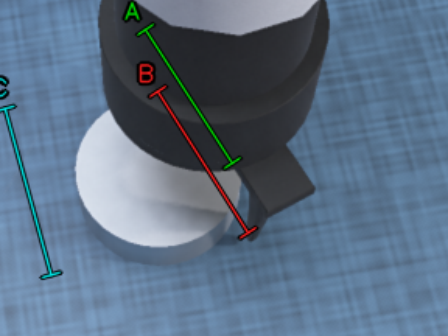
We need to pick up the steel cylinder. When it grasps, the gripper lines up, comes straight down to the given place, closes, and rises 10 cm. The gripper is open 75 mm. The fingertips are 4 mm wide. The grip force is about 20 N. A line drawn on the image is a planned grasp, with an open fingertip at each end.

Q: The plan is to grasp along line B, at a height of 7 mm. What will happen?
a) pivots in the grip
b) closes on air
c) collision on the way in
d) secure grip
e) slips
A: e
